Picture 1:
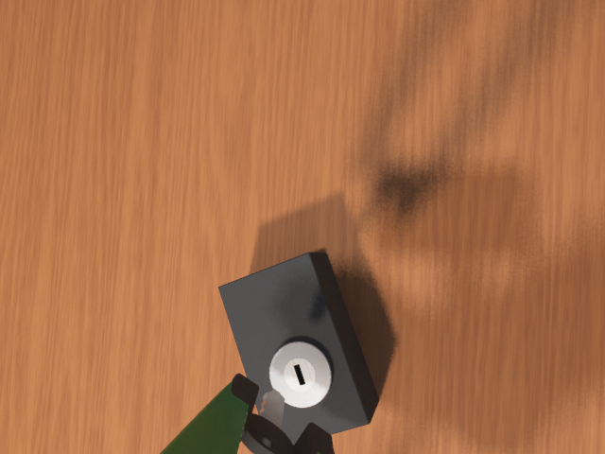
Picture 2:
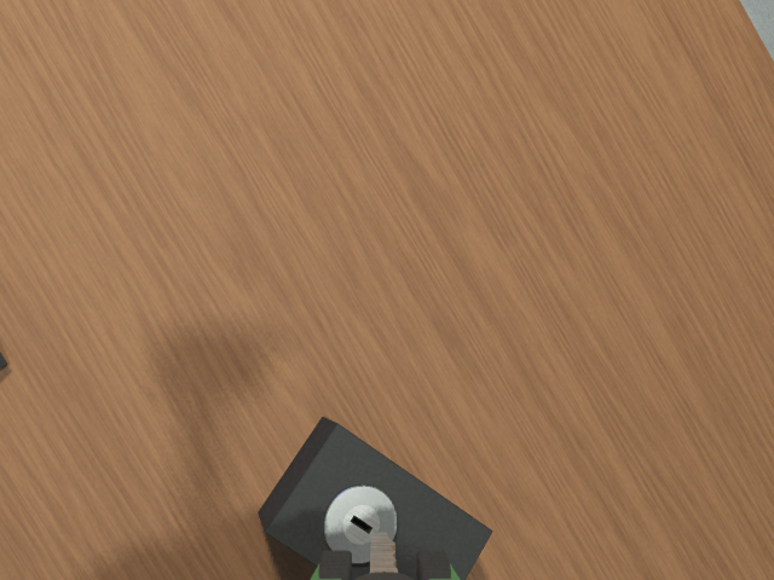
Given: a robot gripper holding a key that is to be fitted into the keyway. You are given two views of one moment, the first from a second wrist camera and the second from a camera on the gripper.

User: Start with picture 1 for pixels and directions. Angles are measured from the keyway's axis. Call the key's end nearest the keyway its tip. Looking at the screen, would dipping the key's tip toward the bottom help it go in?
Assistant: Yes
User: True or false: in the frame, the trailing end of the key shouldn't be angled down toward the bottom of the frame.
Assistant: True
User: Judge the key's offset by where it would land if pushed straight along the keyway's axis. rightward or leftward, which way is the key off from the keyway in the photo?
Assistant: leftward
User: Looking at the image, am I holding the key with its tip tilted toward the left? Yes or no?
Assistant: Yes
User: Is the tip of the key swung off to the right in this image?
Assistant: No.
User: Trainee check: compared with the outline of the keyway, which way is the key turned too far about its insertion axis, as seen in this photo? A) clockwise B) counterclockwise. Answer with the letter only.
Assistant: B
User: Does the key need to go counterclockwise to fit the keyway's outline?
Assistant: No
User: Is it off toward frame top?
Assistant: No
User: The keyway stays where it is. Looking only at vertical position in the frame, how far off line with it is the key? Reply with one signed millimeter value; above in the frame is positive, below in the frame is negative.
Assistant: -0.8 mm
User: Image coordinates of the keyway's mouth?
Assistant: (299, 374)
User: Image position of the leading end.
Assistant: (274, 392)
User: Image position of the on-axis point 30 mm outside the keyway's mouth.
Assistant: (277, 393)
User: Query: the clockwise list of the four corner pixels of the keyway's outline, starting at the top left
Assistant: (293, 365), (299, 363), (305, 384), (300, 385)
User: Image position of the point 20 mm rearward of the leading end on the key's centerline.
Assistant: (270, 411)
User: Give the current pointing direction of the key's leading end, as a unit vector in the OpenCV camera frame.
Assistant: [0.00, 0.01, 1.00]
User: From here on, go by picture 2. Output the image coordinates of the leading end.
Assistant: (383, 535)
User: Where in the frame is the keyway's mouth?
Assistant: (361, 524)
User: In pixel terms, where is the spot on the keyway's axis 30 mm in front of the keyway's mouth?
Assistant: (382, 545)
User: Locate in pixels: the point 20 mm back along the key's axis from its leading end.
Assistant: (383, 560)
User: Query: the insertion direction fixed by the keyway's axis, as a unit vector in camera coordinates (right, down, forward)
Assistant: [-0.26, 0.11, 0.96]
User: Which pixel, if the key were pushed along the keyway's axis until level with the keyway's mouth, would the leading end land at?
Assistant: (365, 518)
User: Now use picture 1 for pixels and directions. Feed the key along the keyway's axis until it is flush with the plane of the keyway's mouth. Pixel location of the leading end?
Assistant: (294, 376)
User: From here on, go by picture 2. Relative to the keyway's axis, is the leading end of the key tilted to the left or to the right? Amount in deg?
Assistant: 15 degrees right
